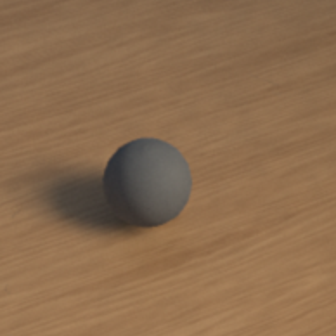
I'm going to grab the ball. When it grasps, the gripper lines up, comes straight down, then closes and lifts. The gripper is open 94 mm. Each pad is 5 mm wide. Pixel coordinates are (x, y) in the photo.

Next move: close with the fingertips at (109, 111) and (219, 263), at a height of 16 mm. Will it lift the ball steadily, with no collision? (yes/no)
yes
